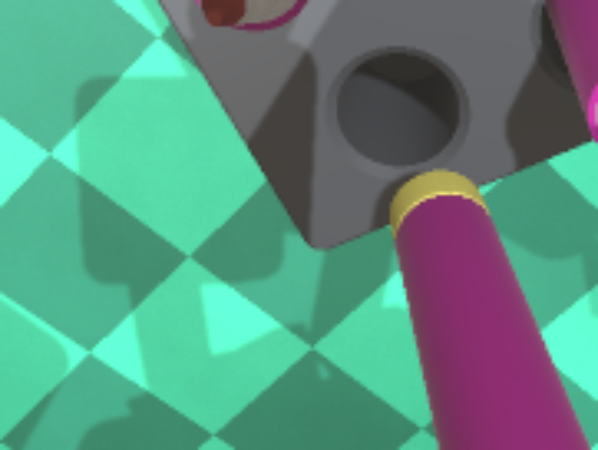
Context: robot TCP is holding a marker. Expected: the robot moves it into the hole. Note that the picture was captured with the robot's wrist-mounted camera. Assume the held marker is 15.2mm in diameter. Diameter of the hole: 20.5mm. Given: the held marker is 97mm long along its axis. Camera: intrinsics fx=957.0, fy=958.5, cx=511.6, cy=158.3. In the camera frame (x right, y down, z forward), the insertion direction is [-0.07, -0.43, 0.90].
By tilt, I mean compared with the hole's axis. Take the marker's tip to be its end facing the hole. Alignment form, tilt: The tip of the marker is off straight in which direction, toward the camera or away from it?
The tip is off straight by 3° away from the camera.

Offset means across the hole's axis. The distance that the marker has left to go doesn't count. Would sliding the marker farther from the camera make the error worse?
Yes

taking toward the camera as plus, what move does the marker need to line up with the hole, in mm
+11 mm

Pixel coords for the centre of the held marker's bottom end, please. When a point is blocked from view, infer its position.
[436, 211]

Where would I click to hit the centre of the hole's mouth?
[398, 115]

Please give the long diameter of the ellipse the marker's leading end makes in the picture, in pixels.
83 px

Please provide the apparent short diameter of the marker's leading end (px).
73 px

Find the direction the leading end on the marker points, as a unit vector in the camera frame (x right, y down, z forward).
[-0.21, -0.39, 0.90]

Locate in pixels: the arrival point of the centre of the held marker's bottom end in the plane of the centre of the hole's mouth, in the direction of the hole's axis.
[436, 178]

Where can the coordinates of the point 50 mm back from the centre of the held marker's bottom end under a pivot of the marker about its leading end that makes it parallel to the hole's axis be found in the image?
[436, 426]
